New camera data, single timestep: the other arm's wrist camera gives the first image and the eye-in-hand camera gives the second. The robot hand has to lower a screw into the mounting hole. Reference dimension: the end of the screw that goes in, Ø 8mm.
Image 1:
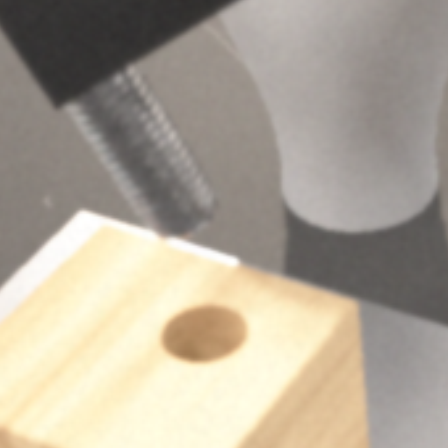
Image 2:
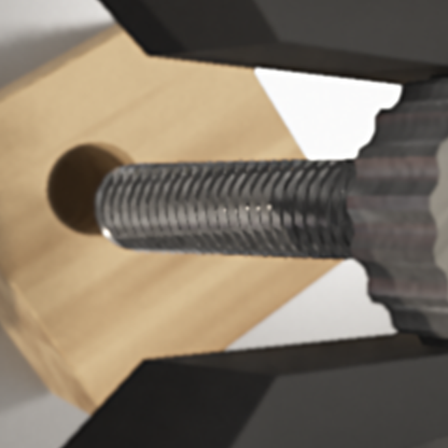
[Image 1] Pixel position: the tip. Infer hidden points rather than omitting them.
(184, 212)
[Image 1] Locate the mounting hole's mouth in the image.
(204, 333)
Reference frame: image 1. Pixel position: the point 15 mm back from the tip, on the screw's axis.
(117, 110)
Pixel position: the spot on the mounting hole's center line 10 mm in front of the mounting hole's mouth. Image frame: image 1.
(193, 258)
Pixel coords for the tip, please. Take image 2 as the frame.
(133, 207)
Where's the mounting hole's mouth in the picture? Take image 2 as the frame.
(96, 189)
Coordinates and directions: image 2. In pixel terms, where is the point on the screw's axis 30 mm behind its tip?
(375, 209)
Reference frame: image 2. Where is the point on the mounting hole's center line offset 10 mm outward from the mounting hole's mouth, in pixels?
(123, 188)
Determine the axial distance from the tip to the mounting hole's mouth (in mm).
14.6 mm
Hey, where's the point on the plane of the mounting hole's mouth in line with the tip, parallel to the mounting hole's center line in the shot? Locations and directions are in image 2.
(92, 206)
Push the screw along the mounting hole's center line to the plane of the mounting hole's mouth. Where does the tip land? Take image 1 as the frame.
(200, 323)
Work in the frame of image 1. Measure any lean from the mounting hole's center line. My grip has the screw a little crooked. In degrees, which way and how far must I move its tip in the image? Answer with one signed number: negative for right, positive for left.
18°
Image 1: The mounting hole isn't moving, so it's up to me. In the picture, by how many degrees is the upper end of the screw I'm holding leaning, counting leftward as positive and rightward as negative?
18°
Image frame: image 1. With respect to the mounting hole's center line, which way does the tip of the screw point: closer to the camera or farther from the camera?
farther
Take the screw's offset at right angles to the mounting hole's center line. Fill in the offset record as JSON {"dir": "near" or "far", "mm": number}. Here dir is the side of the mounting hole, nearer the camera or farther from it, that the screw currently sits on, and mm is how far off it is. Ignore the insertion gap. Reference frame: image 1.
{"dir": "far", "mm": 1.7}
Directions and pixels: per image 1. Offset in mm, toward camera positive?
-1.7 mm
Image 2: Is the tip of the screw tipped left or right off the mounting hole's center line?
left
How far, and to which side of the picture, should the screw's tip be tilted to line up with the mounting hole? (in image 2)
19° to the right
